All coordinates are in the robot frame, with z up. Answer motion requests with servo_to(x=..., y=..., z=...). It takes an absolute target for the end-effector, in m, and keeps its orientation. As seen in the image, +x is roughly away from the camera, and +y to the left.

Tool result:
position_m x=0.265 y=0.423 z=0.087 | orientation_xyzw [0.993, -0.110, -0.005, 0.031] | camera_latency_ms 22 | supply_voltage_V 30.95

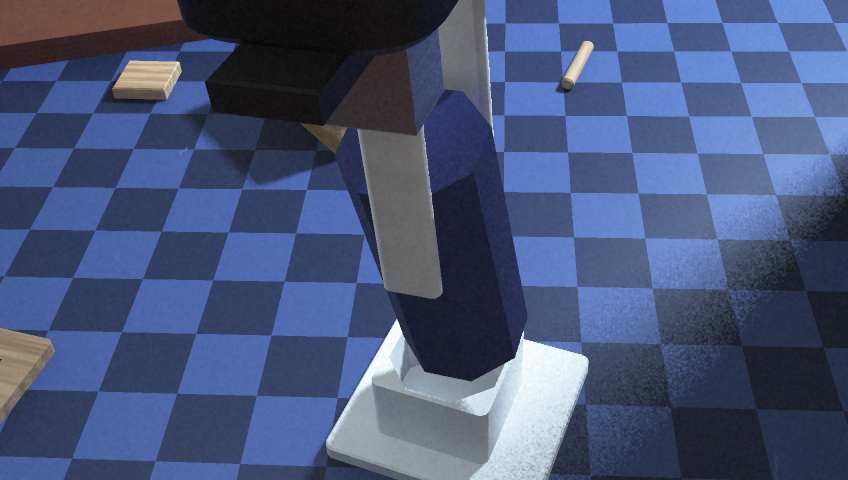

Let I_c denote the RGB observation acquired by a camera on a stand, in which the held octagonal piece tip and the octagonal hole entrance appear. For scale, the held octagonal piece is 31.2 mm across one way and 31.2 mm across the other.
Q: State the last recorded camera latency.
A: 22 ms

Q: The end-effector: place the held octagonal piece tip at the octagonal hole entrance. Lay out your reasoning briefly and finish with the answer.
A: Now at x=0.265 y=0.423 z=0.087
Move by x=0.004 y=0.005 z=-0.017
x: 0.265 + 0.004 = 0.269
y: 0.423 + 0.005 = 0.428
z: 0.087 - 0.017 = 0.070
Answer: servo_to(x=0.269, y=0.428, z=0.070)
